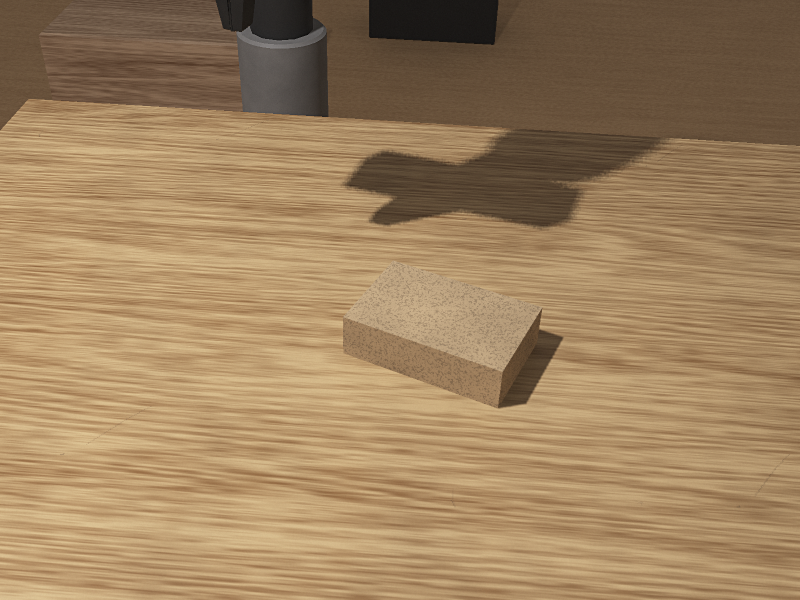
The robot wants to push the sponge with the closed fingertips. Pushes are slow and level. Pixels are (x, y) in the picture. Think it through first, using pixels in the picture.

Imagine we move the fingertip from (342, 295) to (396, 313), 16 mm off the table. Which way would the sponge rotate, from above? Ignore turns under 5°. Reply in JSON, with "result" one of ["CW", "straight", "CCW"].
Center of mass: (442, 330)
The line of the push goes through the center of mass.
That leaves almost no lever to turn it.
Answer: {"result": "straight"}
